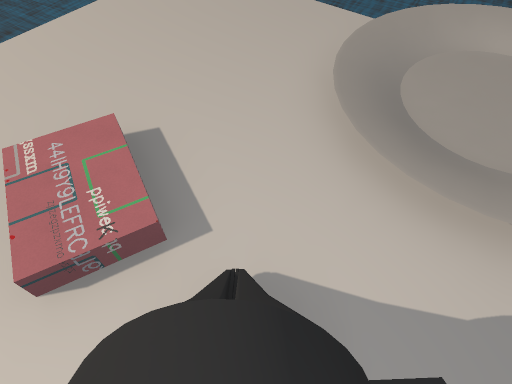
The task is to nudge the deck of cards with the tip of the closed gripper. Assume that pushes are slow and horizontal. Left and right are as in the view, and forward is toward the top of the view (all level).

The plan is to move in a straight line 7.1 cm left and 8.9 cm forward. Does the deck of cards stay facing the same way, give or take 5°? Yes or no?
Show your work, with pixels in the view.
The push goes from (236, 281) to (118, 135).
In the view, it goes mostly up.
The center of mass is at (80, 192). Projected to the push's height, it's at (83, 196).
The push's line passes right of the center of mass.
Pushing up, right of the center of mass, turns it counterclockwise.
Answer: No
